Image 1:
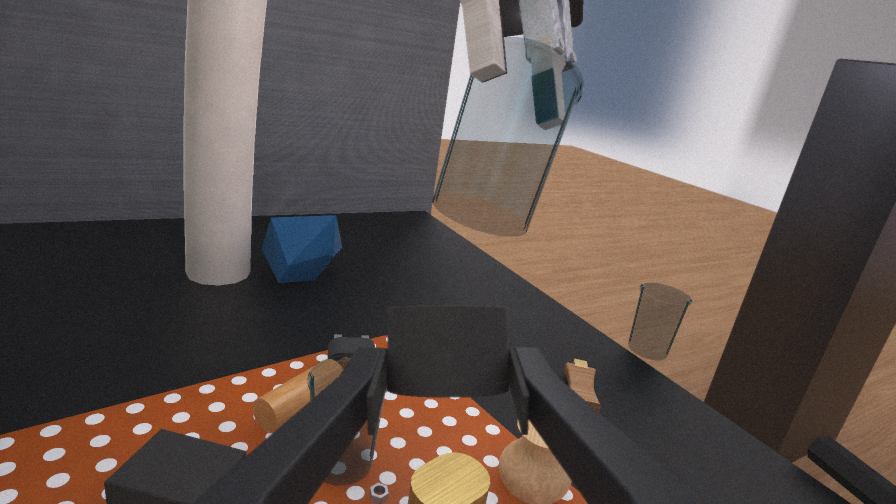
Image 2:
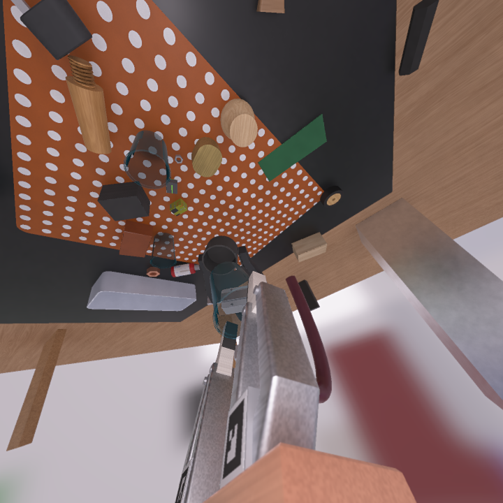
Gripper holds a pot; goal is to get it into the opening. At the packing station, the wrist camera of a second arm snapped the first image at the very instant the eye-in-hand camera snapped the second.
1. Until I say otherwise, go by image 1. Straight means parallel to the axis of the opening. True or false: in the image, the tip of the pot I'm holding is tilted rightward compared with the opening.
False
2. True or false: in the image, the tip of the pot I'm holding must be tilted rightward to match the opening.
True
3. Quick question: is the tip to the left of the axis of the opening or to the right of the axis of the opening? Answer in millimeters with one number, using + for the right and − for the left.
+12
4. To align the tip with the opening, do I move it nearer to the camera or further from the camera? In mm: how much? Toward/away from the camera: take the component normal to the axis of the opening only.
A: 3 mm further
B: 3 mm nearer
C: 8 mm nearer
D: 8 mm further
A
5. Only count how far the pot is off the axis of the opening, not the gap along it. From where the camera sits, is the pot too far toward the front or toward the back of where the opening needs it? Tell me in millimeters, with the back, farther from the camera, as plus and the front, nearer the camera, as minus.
-3 mm
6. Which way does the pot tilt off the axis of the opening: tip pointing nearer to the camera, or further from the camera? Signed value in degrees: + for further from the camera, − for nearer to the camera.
-6
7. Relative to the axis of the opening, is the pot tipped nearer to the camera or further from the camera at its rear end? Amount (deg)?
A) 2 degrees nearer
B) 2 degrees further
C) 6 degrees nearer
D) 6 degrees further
D
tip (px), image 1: (479, 216)
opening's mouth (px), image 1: (448, 307)
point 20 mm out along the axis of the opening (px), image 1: (448, 253)
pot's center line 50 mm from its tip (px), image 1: (518, 101)
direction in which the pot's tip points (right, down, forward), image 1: [-0.32, 0.92, -0.23]
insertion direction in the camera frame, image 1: [0.00, 0.99, -0.15]
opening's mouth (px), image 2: (219, 260)
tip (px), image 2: (227, 277)
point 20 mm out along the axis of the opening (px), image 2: (217, 269)
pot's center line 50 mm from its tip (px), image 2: (240, 304)
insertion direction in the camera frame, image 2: [-0.04, -0.46, 0.89]
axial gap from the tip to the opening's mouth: 34 mm
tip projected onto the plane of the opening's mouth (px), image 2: (229, 261)
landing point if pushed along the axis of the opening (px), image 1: (480, 307)
